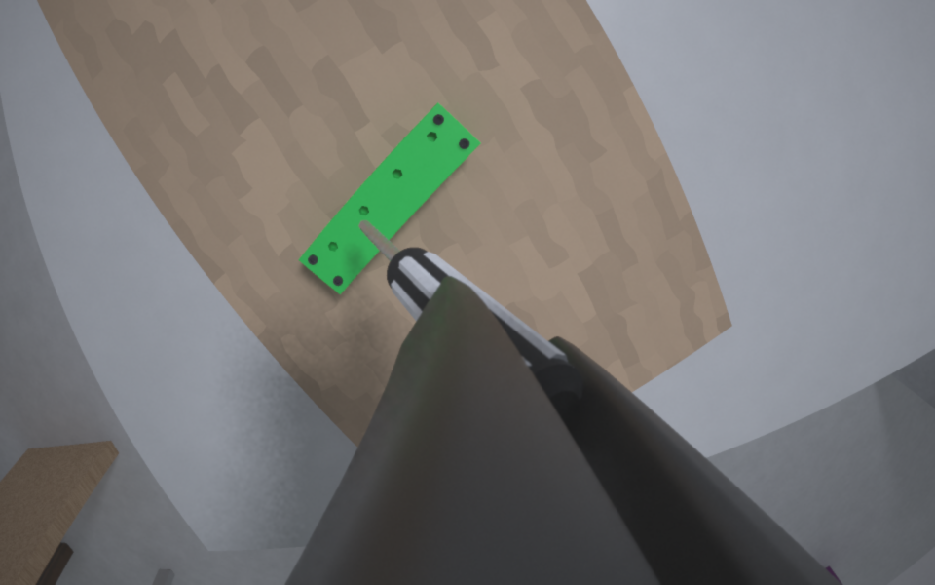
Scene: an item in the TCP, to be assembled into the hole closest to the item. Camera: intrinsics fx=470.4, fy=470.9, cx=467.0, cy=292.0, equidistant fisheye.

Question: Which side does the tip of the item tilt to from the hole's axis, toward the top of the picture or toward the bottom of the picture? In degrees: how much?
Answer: up, 1°
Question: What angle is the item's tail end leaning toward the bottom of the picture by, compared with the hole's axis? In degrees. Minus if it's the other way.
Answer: 1
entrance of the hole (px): x=364, y=210
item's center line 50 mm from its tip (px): x=404, y=264
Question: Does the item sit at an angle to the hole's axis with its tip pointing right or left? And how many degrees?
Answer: left, 20°
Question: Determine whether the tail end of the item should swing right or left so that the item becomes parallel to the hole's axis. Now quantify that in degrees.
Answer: left, 20°
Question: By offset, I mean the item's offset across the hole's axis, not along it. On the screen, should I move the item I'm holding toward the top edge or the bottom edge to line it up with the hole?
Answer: bottom
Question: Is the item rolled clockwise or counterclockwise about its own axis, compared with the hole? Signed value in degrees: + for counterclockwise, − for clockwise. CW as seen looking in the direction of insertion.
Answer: 12
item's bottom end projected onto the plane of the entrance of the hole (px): x=374, y=205
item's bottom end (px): x=364, y=225
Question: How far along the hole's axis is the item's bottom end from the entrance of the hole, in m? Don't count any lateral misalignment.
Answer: Can't tell exactly when looking along the axis: probably 0.0370 to 0.0600 m. A side view would settle it.
